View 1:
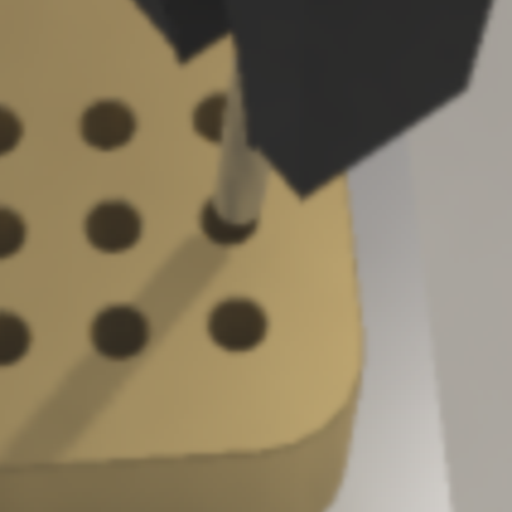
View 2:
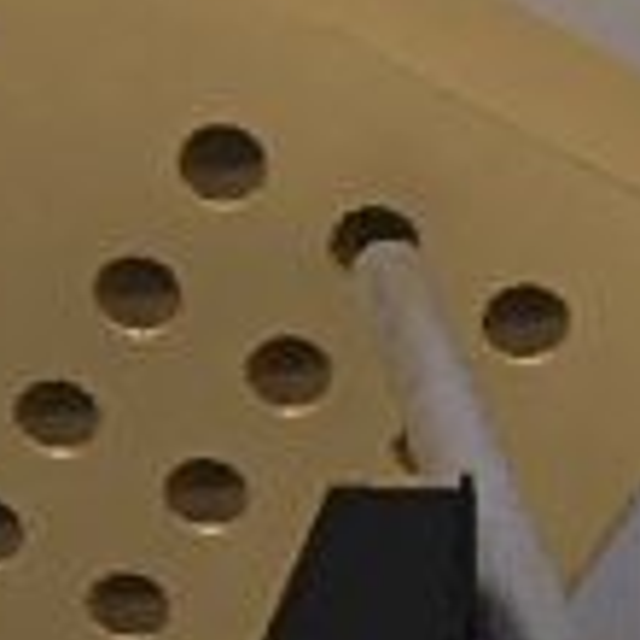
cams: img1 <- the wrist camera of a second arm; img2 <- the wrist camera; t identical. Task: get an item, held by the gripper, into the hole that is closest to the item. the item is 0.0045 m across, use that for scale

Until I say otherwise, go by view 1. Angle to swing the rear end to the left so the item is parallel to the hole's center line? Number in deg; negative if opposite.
3
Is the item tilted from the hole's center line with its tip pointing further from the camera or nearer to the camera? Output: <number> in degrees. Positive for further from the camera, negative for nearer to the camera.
11
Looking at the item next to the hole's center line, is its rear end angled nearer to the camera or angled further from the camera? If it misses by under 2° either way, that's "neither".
nearer
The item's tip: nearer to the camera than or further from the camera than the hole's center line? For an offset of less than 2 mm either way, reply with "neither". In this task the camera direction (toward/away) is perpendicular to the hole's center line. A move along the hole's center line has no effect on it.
neither
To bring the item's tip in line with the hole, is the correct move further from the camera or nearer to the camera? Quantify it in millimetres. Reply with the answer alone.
further, 0.5 mm
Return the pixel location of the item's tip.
(238, 199)
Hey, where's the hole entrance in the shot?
(228, 218)
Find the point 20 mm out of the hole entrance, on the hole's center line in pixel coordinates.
(231, 95)
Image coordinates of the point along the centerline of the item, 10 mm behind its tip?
(245, 159)
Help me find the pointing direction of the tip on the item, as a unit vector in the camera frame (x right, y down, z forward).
[-0.06, 0.16, 0.99]
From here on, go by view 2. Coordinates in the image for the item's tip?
(389, 271)
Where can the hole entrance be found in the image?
(375, 248)
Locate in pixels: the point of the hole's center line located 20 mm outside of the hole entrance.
(371, 401)
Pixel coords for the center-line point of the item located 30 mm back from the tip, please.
(496, 555)
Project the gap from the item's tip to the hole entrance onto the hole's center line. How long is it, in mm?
4.2 mm
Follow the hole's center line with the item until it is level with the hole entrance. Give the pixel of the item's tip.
(389, 242)
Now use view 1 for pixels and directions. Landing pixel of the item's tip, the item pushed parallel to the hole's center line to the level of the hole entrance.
(237, 223)
